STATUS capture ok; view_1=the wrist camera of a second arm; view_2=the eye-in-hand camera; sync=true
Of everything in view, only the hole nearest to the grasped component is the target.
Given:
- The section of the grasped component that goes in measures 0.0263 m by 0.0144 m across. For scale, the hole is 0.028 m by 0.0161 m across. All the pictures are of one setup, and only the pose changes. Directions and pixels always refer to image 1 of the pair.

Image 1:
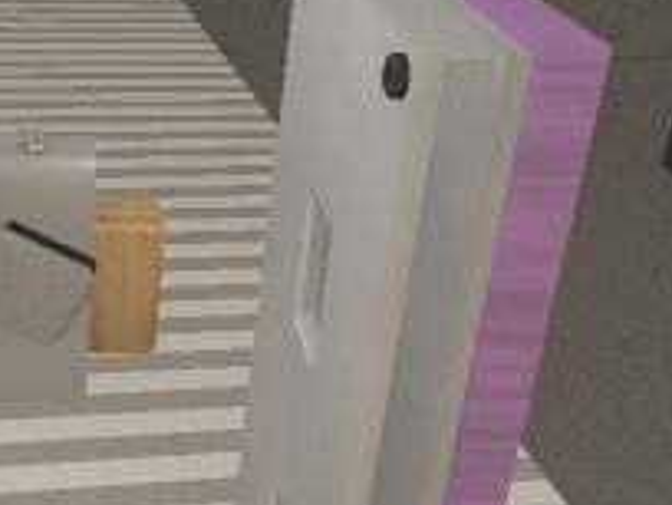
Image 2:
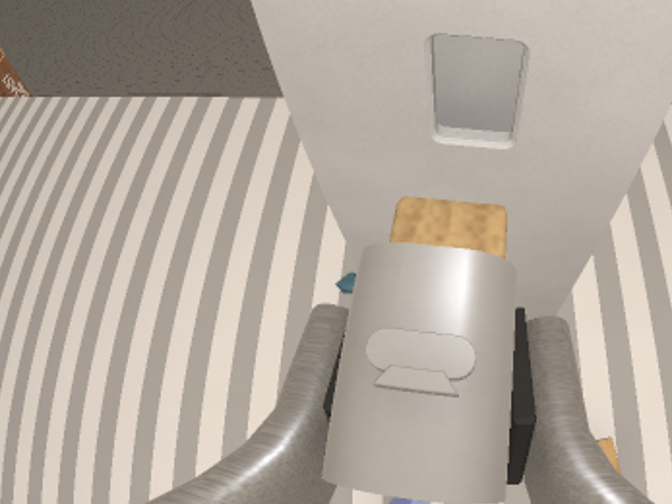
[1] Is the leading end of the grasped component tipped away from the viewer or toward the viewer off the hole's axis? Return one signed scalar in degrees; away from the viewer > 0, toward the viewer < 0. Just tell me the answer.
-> 0

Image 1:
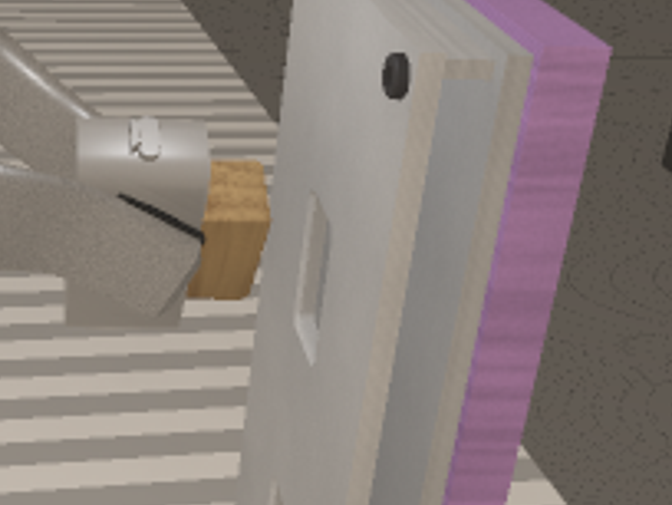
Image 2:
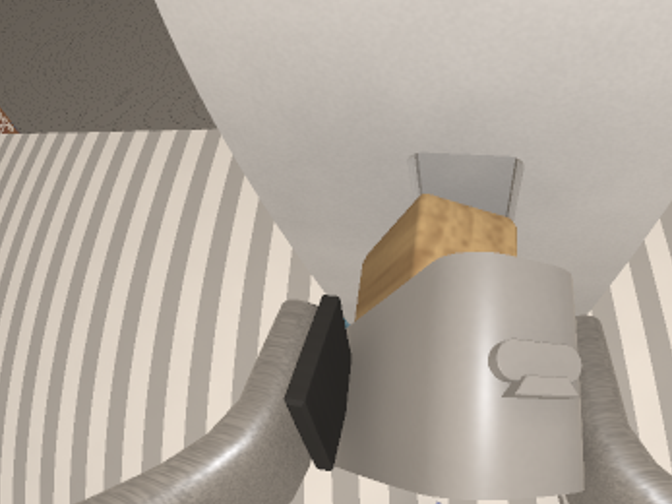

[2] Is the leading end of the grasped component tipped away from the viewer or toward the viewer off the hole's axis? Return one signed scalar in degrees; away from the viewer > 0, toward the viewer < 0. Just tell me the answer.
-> 0

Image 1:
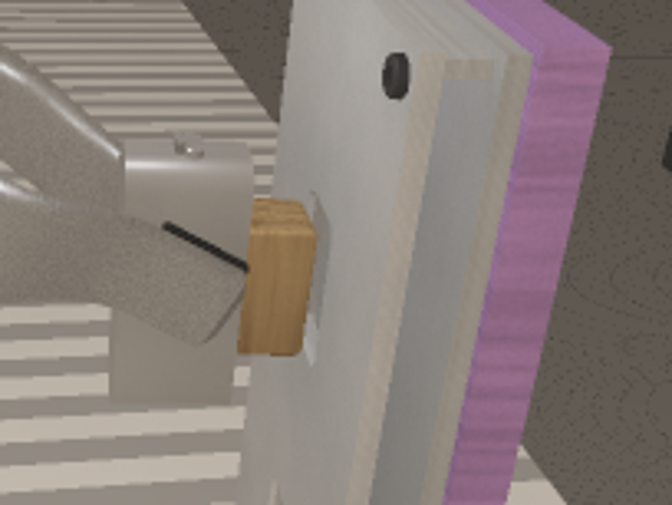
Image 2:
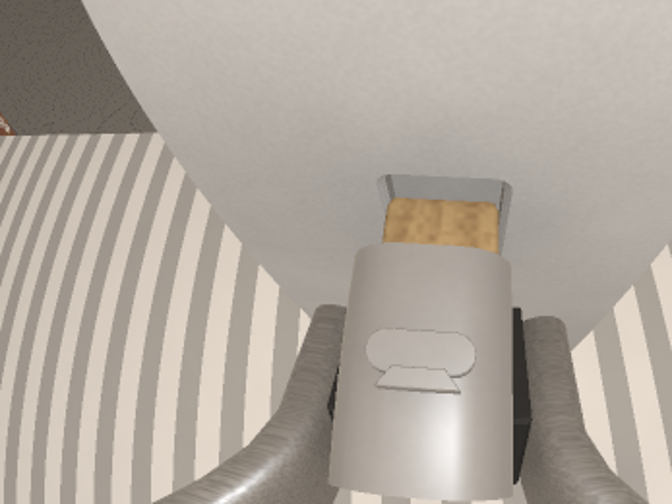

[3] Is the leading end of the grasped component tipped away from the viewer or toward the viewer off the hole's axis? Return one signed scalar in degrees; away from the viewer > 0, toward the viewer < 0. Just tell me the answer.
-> 0

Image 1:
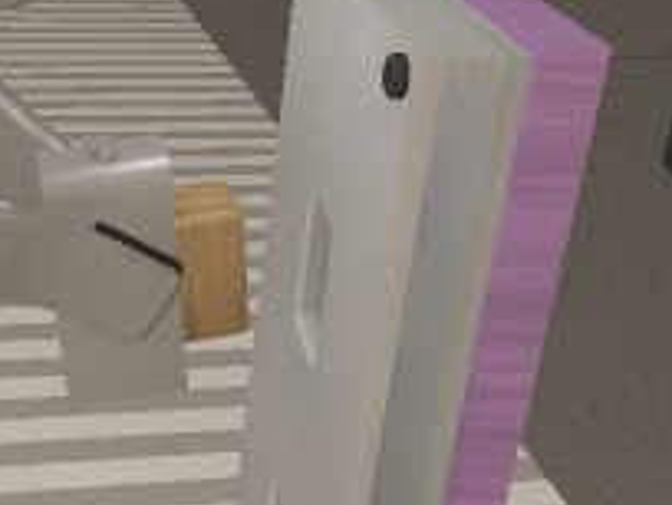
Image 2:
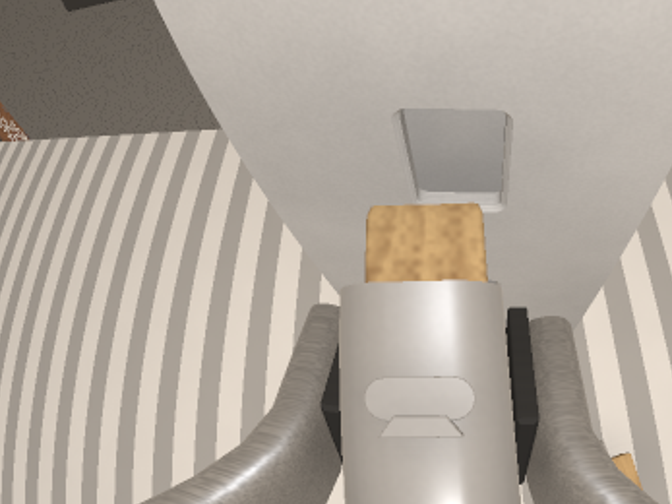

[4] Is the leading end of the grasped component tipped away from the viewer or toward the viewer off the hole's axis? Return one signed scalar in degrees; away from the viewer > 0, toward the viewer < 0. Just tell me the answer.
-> 0
